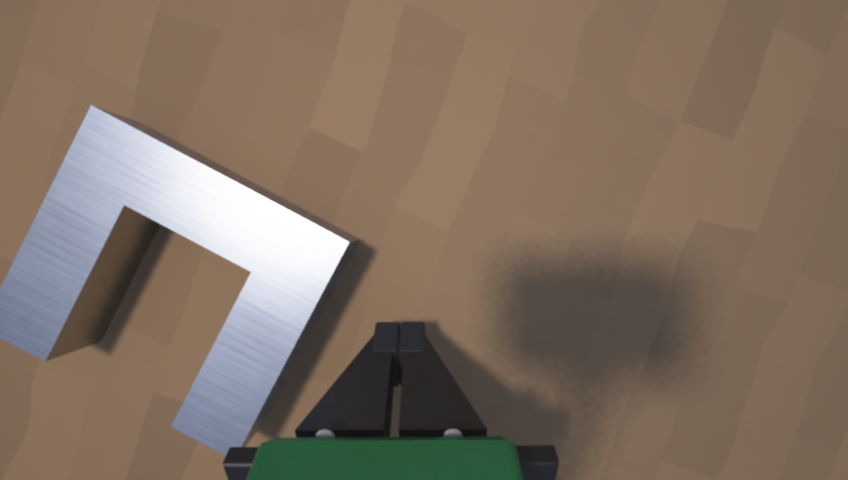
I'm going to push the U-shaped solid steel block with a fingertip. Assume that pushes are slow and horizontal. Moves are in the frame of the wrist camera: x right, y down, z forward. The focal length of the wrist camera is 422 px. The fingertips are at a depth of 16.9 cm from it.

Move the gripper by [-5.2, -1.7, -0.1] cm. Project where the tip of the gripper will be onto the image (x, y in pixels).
[270, 296]

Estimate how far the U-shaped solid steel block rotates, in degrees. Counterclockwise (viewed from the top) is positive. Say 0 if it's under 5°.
0

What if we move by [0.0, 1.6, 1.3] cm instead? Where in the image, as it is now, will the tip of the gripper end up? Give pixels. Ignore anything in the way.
[402, 368]
